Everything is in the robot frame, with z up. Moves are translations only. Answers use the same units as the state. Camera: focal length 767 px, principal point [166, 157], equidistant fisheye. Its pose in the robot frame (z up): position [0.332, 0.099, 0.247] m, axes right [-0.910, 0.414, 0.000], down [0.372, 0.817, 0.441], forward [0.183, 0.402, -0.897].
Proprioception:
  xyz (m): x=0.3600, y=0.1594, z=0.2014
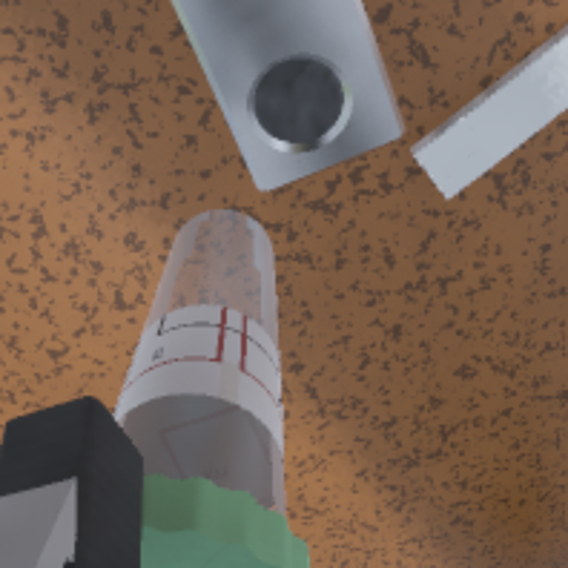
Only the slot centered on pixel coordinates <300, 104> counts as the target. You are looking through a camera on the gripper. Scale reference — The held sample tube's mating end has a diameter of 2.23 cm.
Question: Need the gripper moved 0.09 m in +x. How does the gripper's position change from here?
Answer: x=0.0900, y=0.0000, z=0.0000

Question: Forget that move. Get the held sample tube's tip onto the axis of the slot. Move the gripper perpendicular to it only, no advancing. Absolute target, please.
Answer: x=0.3321, y=0.1536, z=0.2014
